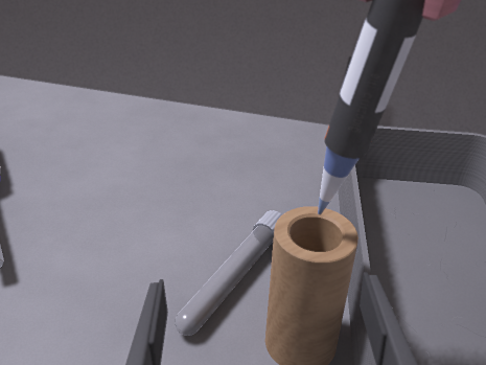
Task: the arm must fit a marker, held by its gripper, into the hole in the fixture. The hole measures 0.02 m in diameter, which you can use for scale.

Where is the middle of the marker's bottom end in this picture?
[319, 213]
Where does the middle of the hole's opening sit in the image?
[316, 231]
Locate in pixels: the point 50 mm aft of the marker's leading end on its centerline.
[363, 99]
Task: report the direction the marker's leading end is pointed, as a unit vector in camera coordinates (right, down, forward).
[-0.19, 0.77, 0.61]
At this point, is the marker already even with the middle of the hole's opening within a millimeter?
No
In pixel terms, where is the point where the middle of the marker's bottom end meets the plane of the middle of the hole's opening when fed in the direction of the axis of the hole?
[316, 231]
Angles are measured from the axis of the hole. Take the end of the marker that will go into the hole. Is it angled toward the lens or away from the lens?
Away from the lens
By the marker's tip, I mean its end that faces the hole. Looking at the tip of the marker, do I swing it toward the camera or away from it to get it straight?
Toward
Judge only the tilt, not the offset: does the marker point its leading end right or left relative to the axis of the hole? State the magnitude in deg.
Left, 10°
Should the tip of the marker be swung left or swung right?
It should be swung right.
